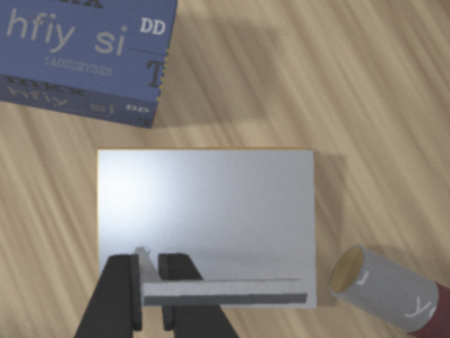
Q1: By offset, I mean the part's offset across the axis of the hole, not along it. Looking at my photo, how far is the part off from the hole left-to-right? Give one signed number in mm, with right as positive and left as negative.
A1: -2 mm
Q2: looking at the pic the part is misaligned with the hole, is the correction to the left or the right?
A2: to the right
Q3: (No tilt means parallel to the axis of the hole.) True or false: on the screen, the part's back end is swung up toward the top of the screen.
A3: True
